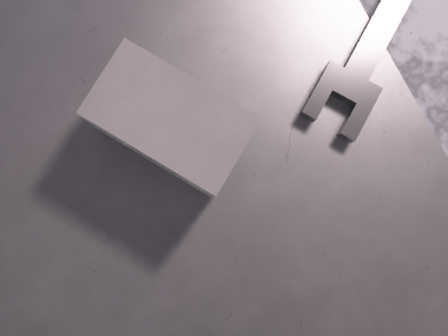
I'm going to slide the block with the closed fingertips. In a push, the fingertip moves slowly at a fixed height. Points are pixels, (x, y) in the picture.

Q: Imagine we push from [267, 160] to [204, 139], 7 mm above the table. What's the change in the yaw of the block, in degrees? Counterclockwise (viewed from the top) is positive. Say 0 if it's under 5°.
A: 0
